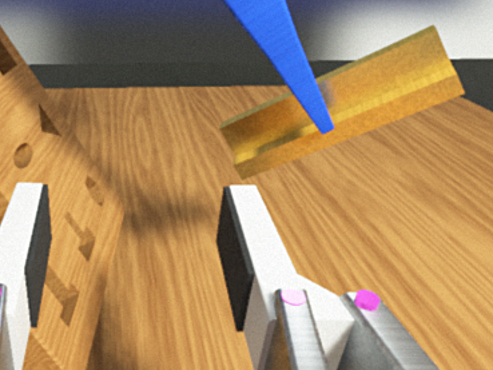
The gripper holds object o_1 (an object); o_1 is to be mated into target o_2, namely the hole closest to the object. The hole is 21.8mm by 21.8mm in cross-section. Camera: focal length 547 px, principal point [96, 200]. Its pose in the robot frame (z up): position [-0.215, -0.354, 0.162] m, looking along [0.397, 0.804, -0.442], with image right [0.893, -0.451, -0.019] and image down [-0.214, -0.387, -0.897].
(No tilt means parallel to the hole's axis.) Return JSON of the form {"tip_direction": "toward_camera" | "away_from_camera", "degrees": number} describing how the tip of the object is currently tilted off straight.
{"tip_direction": "away_from_camera", "degrees": 11}
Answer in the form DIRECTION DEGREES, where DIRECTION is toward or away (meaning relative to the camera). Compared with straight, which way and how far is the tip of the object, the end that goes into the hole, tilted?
away 11
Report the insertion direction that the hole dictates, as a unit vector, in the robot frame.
[-0.68, 0.49, -0.54]
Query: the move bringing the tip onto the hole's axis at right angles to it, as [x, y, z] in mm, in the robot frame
[2.5, 0.6, -2.7]
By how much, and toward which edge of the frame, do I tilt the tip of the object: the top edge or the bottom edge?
4° toward the bottom edge
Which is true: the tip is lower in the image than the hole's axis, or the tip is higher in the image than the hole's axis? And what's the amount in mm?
2.3 mm higher
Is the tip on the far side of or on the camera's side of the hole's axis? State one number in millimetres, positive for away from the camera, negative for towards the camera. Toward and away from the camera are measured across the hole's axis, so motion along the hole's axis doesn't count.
-2.9
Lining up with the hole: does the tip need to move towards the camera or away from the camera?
away
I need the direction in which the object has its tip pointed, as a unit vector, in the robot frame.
[-0.55, 0.65, -0.53]
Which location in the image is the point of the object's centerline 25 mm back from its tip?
[292, 121]
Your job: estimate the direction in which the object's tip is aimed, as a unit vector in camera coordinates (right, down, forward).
[-0.77, 0.34, 0.54]
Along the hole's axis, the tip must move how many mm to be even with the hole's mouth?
79.0 mm
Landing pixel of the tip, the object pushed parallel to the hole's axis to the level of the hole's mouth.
[74, 229]
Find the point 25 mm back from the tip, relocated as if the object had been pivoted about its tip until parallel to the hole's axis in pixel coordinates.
[291, 116]
